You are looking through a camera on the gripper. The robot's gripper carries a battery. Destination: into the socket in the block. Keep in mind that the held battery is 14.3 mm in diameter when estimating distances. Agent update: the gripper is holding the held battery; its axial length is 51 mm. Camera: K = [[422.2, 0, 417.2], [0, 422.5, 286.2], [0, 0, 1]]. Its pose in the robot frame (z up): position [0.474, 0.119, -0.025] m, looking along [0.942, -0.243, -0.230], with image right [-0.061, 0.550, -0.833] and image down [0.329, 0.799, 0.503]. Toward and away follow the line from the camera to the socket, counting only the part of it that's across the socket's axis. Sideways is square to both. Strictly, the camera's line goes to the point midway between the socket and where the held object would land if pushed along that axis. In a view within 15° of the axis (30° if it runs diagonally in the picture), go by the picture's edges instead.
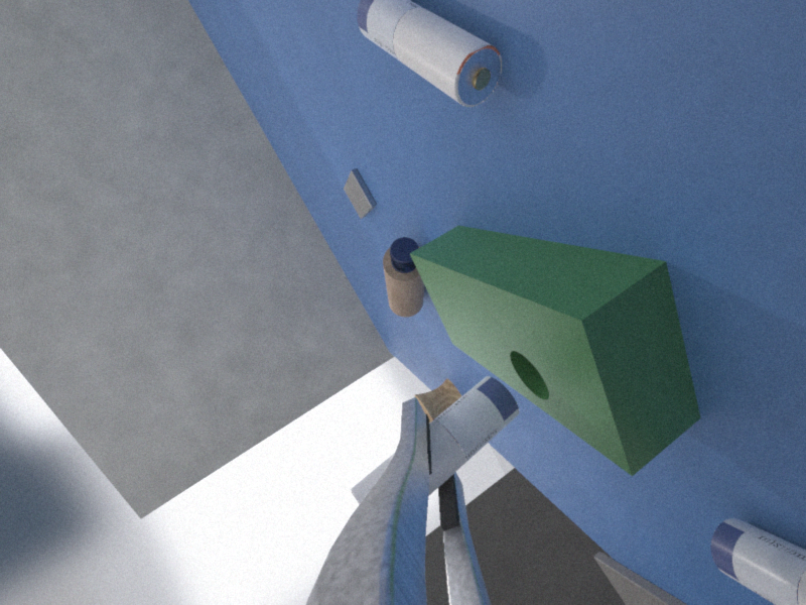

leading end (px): [501, 395]
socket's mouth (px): [528, 375]
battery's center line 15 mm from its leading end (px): [465, 427]
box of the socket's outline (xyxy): [510, 350, 549, 399]
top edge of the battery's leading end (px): [486, 376]
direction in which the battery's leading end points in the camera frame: [0.78, -0.51, 0.37]
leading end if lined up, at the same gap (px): [503, 393]
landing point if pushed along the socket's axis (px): [526, 377]

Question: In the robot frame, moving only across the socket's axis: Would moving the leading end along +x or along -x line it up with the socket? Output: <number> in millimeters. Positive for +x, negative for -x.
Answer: -2.7

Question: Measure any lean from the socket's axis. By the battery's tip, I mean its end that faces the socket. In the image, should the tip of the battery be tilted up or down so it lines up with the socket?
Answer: down

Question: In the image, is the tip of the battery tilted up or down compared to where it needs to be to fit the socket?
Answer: up

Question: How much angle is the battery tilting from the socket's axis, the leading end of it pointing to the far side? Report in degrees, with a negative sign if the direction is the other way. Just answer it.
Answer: 7.2

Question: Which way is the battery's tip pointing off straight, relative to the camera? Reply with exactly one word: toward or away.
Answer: away

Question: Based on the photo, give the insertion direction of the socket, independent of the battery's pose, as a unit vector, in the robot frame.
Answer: [0.00, 0.00, -1.00]

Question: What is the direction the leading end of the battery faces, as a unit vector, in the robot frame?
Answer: [0.13, -0.07, -0.99]
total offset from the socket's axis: 2.8 mm
